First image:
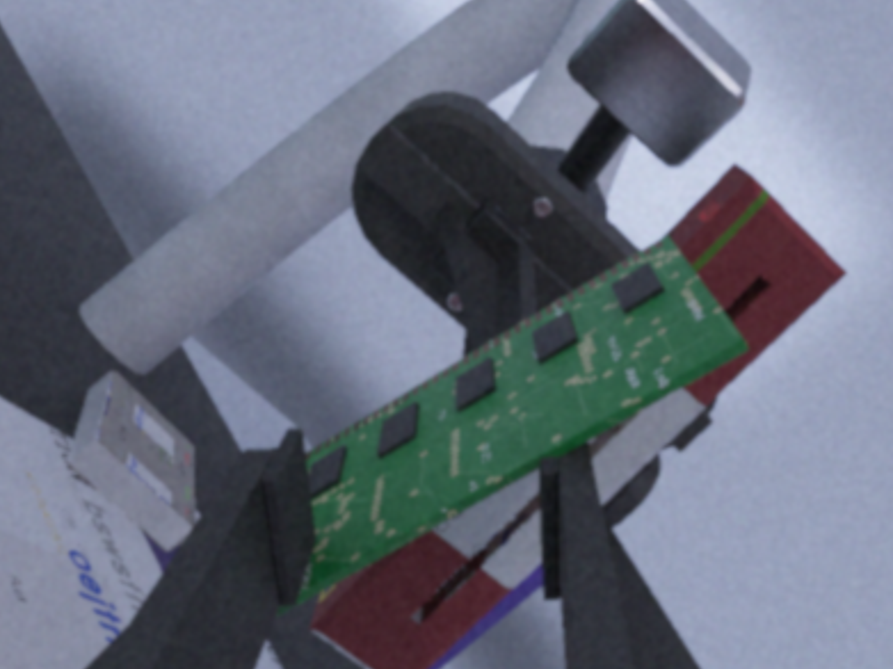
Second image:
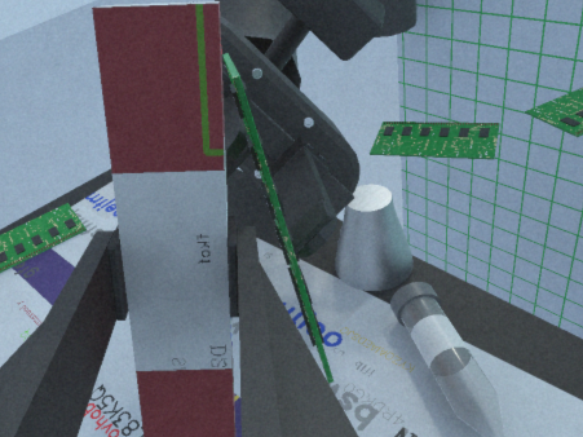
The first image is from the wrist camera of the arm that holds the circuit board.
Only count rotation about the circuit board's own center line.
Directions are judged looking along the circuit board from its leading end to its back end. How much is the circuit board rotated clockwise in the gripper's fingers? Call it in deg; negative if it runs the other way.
30

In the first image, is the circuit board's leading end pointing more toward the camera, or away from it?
away

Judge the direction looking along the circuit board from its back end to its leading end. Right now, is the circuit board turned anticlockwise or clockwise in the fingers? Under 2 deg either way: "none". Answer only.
anticlockwise

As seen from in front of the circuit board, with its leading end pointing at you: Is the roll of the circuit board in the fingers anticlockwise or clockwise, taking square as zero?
clockwise
